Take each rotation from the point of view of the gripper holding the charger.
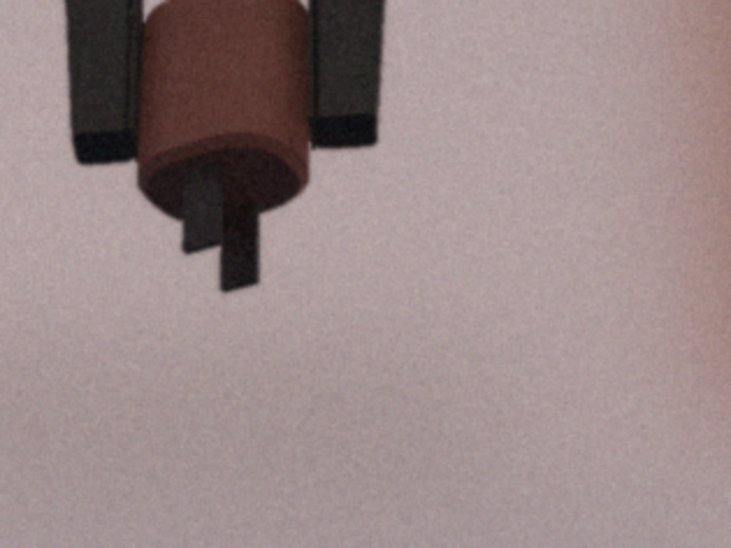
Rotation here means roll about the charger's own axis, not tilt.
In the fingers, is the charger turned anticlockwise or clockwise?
clockwise
